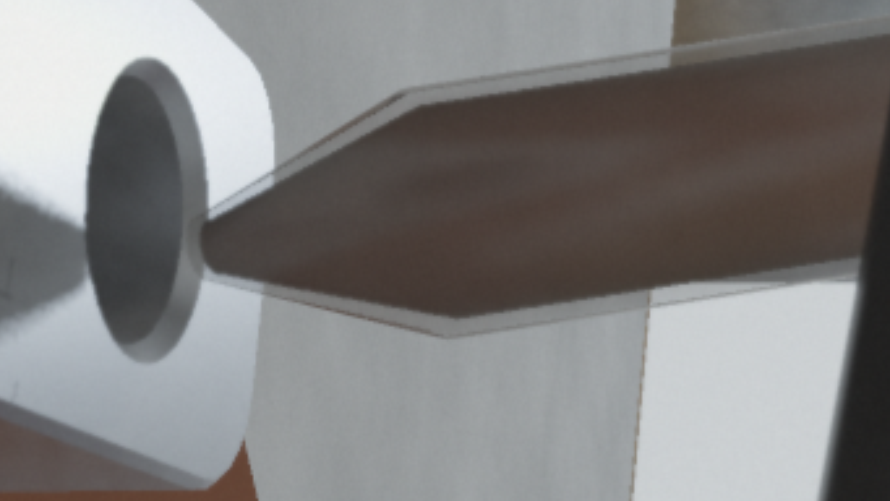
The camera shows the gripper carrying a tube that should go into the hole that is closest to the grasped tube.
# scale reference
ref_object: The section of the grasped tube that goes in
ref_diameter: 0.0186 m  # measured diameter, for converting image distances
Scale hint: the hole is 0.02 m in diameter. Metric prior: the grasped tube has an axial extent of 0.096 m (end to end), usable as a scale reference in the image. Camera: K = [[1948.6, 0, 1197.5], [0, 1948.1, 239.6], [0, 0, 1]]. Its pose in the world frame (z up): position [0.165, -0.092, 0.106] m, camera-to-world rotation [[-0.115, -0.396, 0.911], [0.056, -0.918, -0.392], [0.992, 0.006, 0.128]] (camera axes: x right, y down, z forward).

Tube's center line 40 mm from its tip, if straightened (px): [763, 252]
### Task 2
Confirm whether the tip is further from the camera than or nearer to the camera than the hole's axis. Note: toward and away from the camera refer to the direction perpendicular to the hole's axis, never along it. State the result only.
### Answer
Nearer
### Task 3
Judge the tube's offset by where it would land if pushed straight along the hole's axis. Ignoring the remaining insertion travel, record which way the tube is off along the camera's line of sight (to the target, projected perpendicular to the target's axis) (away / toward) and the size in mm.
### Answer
Toward, 3.4 mm
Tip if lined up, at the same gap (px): [219, 210]
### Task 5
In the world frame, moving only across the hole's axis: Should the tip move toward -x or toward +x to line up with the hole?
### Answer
+x
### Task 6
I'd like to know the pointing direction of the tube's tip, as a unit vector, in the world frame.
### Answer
[0.03, -0.19, -0.98]
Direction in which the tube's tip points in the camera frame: [-0.99, 0.15, -0.02]
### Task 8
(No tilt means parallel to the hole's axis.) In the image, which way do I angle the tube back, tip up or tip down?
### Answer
Tip up
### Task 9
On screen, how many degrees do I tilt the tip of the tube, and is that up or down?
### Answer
9°, up
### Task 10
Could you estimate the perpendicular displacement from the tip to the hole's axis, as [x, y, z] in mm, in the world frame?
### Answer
[4.2, 1.3, 0.0]
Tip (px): [202, 249]
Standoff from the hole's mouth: 4.8 mm
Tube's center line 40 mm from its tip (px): [748, 165]
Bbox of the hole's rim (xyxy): [93, 75, 202, 344]
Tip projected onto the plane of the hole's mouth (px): [132, 248]
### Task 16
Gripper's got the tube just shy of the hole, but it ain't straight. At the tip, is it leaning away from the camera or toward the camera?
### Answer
Away
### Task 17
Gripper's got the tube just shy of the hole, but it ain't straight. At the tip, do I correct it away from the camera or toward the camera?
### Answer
Toward
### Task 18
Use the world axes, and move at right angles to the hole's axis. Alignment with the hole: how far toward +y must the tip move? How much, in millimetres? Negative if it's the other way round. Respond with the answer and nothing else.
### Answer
1.3
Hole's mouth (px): [151, 210]
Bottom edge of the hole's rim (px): [150, 344]
